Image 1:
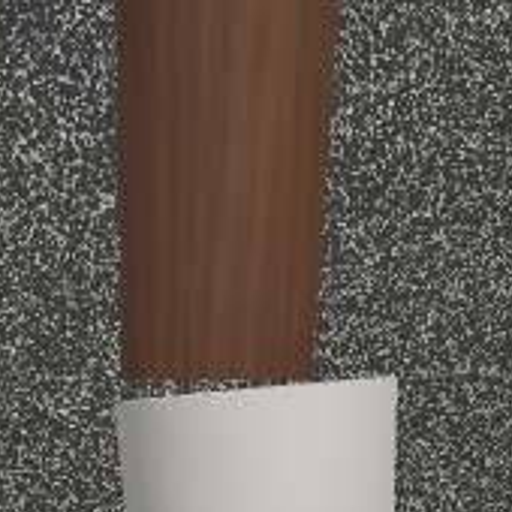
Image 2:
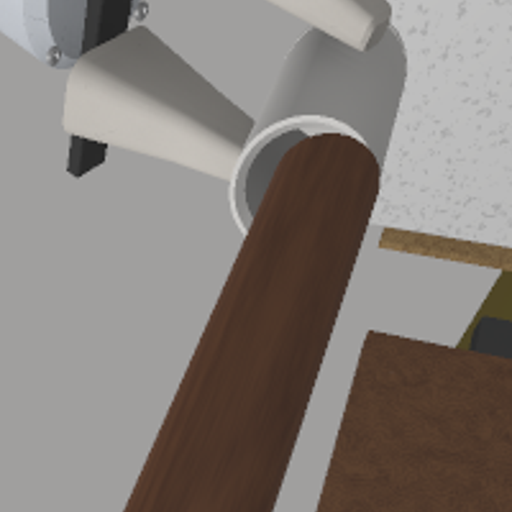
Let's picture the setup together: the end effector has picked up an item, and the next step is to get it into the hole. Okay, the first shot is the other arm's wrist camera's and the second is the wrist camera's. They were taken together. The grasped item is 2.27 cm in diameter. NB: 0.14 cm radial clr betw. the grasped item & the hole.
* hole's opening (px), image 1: [252, 389]
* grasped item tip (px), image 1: [215, 378]
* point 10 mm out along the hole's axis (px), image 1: [248, 291]
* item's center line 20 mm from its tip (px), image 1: [221, 179]
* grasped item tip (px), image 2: [324, 186]
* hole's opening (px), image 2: [299, 192]
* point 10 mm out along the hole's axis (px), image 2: [291, 216]
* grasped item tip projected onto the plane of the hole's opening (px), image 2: [325, 182]
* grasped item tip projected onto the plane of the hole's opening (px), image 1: [216, 392]
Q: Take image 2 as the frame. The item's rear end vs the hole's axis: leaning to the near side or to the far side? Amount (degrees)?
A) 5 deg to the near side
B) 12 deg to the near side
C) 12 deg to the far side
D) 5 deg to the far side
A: D
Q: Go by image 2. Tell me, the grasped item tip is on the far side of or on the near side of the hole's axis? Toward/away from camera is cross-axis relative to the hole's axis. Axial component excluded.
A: near side
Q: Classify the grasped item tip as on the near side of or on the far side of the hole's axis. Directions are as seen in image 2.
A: near side
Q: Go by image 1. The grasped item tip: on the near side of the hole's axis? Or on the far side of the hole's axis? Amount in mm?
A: 3.8 mm to the far side
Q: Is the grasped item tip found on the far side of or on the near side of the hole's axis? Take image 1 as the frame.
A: far side
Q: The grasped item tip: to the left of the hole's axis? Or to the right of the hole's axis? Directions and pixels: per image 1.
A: left
